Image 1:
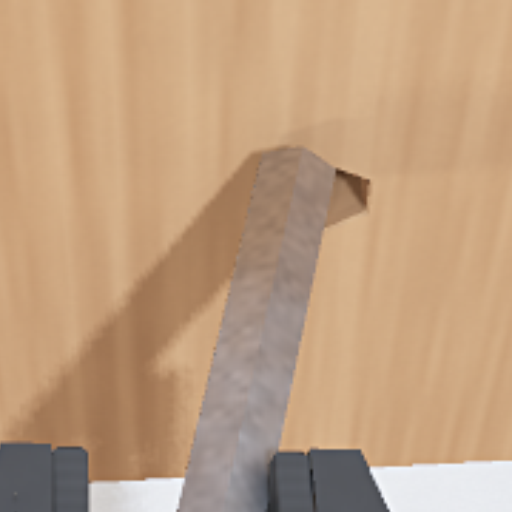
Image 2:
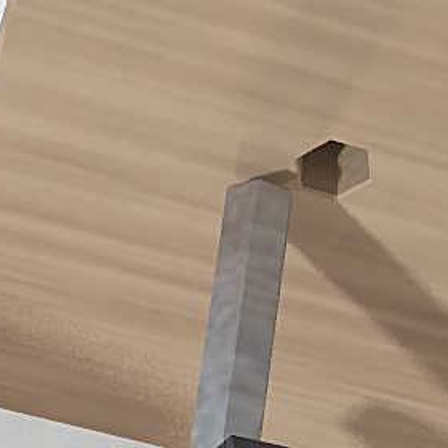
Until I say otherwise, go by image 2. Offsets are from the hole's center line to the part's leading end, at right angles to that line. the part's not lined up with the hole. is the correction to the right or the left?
to the right

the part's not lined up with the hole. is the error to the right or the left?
to the left

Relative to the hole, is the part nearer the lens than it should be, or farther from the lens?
Farther

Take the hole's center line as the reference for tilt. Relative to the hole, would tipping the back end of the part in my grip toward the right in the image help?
Yes

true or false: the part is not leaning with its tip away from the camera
true

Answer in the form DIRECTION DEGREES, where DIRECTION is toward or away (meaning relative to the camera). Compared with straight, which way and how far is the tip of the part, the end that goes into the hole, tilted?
toward 14

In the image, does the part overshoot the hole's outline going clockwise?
Yes.
